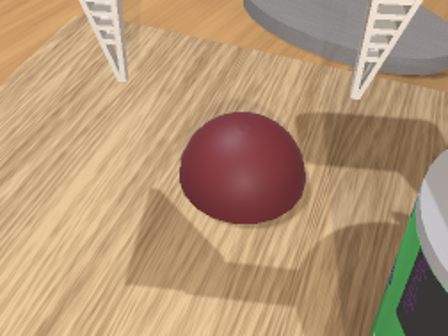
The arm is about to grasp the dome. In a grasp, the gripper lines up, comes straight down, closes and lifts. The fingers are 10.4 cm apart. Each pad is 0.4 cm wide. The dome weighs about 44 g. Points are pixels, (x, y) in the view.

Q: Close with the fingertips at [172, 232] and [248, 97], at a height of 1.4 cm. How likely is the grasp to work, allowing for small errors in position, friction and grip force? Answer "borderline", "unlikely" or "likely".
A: borderline
